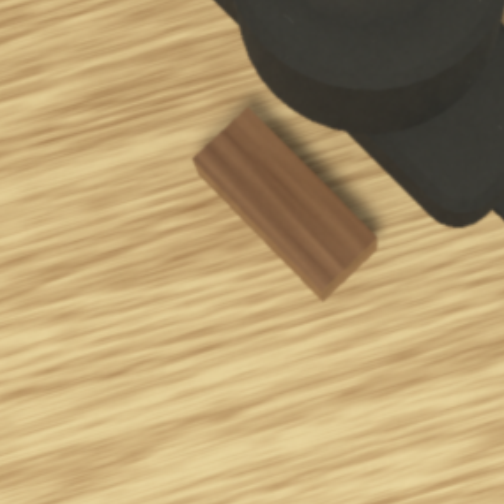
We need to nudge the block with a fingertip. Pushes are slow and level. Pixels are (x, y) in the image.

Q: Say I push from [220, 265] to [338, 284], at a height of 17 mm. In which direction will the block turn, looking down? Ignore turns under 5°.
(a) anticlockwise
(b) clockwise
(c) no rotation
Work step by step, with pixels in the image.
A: In the image, it goes mostly right.
The center of mass is at [285, 205]. Projected to the push's height, it's at [284, 201].
The push's line passes below the center of mass.
Pushing right, below the center of mass, turns it counterclockwise.
Answer: a
